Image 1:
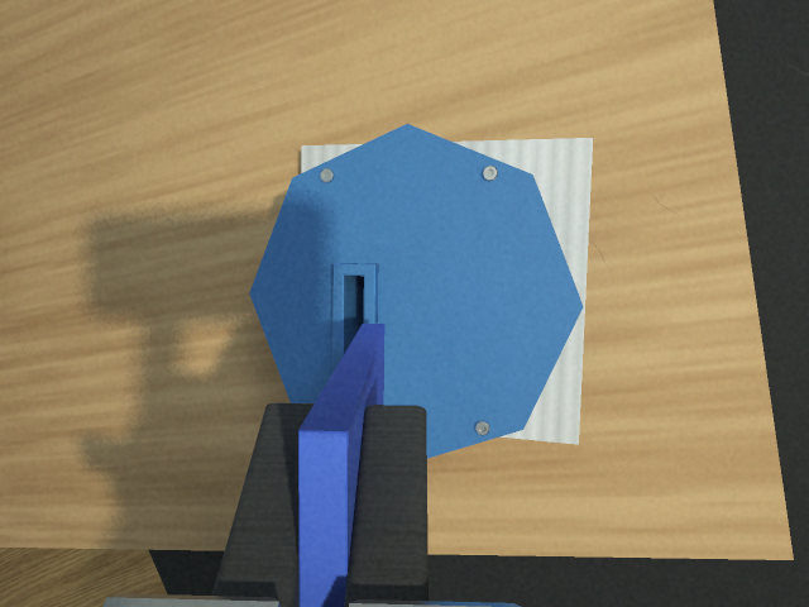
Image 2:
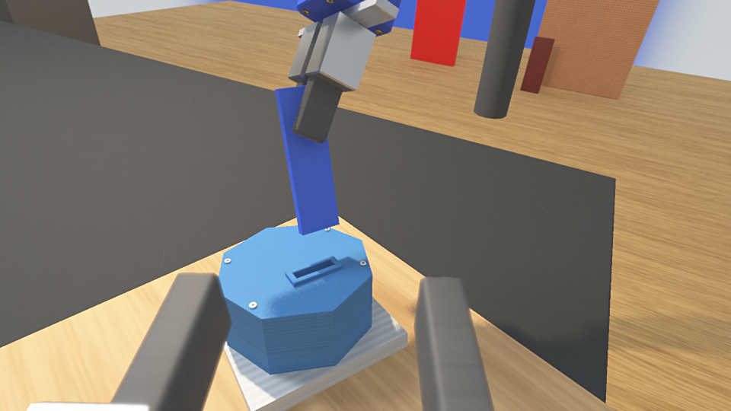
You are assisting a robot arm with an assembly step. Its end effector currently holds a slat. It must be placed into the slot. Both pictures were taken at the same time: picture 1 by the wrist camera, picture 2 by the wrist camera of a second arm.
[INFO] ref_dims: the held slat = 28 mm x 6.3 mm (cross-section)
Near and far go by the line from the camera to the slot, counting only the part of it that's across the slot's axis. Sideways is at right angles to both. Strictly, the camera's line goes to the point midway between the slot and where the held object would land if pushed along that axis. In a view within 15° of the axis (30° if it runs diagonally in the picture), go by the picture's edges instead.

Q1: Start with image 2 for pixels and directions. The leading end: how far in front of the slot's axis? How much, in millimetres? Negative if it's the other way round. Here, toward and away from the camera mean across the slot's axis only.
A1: -17.2
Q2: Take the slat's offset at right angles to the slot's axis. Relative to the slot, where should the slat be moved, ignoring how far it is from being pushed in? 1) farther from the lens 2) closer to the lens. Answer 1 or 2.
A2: 2
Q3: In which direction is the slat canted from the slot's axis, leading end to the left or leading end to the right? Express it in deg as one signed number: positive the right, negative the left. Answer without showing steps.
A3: +5
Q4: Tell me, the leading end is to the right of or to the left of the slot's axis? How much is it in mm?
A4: Right, 5.4 mm
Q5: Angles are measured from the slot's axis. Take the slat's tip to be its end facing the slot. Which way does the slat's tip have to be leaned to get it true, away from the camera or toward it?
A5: Away
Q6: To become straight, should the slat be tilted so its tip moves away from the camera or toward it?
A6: It should be tilted so its tip moves away from the camera.
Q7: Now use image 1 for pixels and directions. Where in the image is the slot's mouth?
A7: (353, 319)
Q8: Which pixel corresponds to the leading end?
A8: (373, 372)
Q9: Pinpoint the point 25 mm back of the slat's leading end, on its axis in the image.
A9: (366, 395)
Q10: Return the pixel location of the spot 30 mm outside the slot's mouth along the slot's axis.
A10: (316, 332)
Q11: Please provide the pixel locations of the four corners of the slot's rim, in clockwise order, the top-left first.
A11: (343, 275), (363, 276), (362, 363), (342, 362)
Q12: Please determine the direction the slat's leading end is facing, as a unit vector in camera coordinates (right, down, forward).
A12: [0.02, -0.11, 0.99]
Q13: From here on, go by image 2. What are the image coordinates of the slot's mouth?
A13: (314, 268)
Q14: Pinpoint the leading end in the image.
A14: (319, 228)
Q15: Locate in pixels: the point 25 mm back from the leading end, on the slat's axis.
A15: (314, 193)
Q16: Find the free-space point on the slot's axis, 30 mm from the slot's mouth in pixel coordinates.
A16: (311, 230)
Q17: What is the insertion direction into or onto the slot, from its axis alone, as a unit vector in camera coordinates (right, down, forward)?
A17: [0.00, 0.88, 0.48]
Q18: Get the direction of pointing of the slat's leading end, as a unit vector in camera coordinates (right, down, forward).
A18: [0.12, 0.95, 0.28]
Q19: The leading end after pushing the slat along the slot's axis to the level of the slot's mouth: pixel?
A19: (321, 252)
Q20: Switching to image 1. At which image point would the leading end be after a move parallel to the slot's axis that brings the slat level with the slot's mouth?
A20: (392, 359)
